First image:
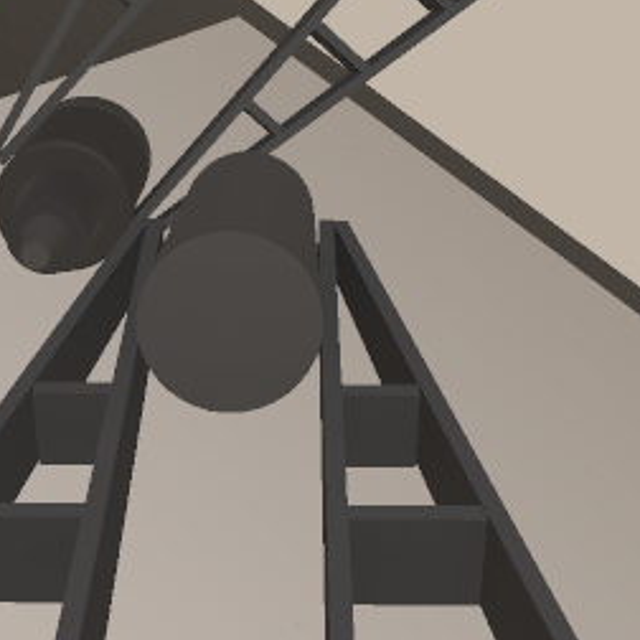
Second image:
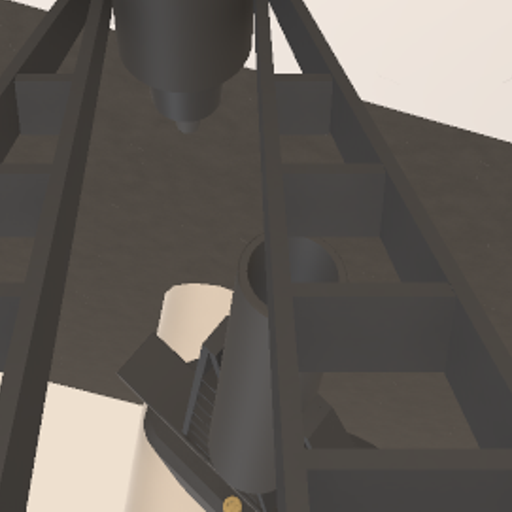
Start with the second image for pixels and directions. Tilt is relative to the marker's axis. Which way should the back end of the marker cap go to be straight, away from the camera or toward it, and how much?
Away from the camera, 6.0 degrees.
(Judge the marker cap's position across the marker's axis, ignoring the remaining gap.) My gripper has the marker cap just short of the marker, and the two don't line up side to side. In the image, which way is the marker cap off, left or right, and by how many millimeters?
Right, 16 mm
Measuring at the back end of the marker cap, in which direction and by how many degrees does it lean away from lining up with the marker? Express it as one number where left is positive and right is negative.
+5.0°
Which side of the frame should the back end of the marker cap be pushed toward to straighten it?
Right
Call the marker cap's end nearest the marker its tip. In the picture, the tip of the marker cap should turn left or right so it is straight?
left
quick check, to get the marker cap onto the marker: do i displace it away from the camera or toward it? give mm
away from the camera, 23 mm
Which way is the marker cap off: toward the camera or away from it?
Toward the camera, 23 mm.
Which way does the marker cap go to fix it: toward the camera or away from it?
Away from the camera, 23 mm.
